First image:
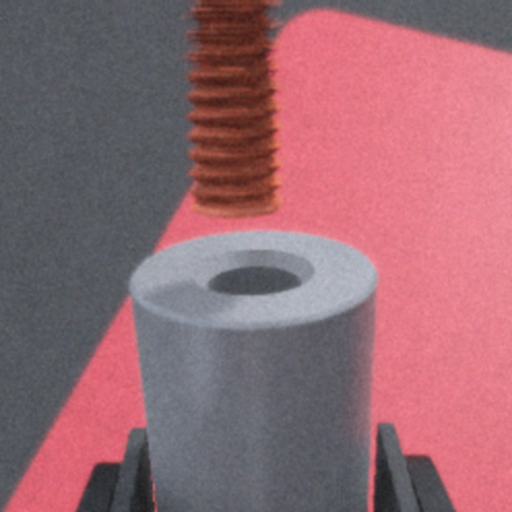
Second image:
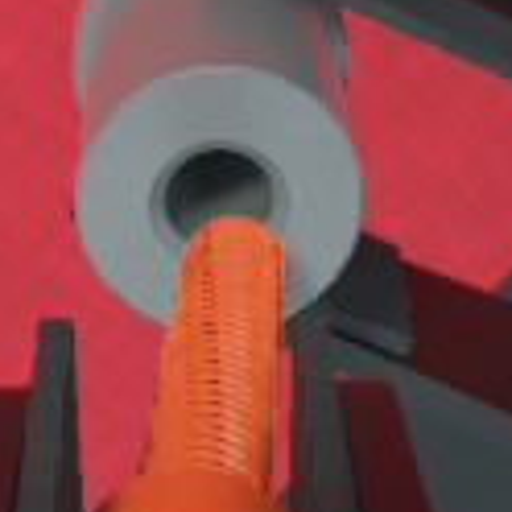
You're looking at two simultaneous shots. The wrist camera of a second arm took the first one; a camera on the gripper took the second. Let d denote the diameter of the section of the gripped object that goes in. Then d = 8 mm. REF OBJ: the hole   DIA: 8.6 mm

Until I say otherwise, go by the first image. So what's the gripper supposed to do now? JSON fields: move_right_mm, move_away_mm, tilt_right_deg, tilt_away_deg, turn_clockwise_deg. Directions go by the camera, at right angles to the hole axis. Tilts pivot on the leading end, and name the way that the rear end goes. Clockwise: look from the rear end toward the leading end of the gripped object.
{"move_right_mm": 1.3, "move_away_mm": 1.6, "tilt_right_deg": -1, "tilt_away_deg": -6, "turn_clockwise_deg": 0}
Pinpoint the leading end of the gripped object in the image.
(236, 209)
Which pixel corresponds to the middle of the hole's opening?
(253, 271)
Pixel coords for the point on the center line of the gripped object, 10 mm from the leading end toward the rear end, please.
(233, 80)
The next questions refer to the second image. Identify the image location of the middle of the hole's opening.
(219, 207)
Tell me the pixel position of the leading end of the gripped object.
(234, 263)
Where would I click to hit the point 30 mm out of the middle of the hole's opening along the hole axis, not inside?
(231, 400)
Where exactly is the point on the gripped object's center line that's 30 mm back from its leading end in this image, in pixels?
(209, 448)
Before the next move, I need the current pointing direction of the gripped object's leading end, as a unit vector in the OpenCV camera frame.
[0.09, -0.48, 0.87]
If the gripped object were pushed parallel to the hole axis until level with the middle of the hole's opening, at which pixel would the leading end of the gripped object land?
(231, 228)
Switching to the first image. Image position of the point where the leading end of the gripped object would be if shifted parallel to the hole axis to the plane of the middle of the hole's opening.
(239, 278)
